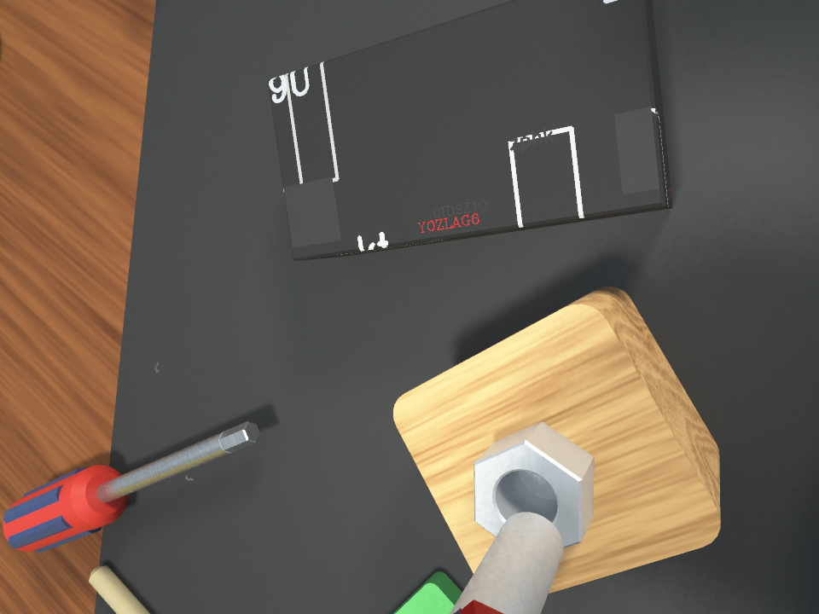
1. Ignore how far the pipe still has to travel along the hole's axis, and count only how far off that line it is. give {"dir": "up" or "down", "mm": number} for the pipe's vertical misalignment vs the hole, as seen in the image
{"dir": "down", "mm": 3.0}
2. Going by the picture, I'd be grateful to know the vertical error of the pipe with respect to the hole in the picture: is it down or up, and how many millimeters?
Down, 3.0 mm
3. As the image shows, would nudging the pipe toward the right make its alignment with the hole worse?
Yes
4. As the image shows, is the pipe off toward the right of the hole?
Yes
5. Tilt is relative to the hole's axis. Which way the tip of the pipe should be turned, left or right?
It should be turned to the right.
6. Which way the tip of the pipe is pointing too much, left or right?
It points too much to the left.
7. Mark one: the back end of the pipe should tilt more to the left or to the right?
left
